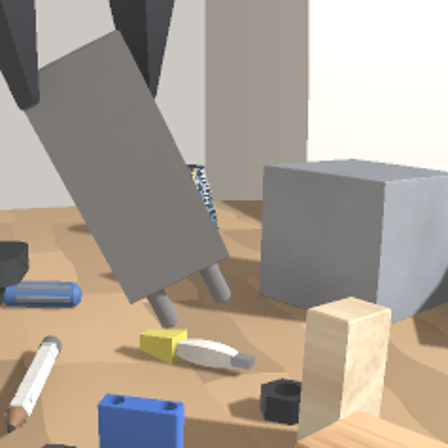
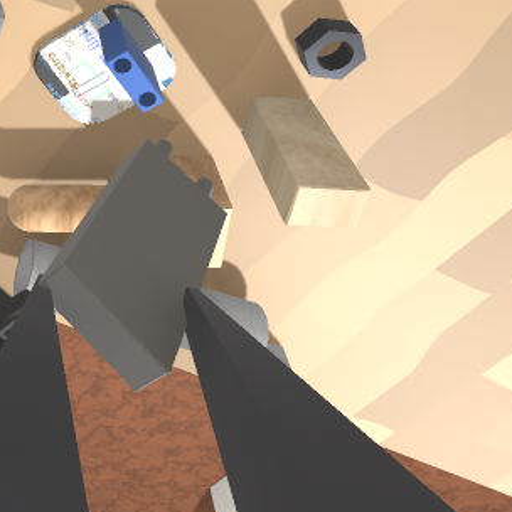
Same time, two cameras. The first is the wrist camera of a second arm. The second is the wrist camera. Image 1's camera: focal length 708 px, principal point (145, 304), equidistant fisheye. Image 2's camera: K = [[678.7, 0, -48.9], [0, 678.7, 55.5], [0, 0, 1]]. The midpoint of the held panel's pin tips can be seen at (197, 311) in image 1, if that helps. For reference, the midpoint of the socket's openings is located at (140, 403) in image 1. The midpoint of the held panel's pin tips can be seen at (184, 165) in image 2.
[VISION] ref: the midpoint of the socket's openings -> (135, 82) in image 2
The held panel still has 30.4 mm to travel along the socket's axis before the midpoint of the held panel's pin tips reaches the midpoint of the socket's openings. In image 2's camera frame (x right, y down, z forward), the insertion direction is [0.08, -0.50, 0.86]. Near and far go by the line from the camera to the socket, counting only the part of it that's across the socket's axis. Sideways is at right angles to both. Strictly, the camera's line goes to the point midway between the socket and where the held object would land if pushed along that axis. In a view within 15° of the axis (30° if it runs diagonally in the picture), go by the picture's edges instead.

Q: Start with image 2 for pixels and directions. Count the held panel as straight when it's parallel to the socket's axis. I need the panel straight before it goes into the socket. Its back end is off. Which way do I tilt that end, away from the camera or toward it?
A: Away from the camera.
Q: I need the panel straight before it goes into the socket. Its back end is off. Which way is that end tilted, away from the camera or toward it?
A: Toward the camera.
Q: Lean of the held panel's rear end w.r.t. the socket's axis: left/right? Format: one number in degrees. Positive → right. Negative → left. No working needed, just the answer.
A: -20
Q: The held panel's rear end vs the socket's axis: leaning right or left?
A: Left
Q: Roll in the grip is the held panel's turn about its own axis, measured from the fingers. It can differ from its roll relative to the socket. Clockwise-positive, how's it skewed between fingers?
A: +32°
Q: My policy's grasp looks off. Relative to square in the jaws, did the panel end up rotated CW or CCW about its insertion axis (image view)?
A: CW
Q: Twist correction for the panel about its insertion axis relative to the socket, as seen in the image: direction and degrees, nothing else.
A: clockwise 20°
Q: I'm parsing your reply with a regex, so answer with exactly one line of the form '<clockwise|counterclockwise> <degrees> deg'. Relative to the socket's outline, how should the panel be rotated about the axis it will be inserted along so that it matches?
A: clockwise 20 deg
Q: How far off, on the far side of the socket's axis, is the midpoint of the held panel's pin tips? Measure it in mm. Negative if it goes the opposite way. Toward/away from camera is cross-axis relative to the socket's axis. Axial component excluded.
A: 15.1
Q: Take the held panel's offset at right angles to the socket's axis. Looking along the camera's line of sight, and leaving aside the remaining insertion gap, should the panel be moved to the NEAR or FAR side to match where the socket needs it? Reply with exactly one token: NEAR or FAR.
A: NEAR
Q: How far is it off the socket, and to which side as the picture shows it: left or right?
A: 7.4 mm to the right
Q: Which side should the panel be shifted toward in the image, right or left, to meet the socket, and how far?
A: Left, 7.4 mm
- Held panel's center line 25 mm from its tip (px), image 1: (160, 239)
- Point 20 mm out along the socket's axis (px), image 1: (140, 342)
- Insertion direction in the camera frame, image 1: [0.00, 0.95, 0.30]
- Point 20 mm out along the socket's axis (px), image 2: (144, 116)
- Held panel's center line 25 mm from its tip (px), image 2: (164, 203)
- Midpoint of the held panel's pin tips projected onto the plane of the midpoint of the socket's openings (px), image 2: (166, 111)
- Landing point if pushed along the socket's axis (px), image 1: (195, 405)
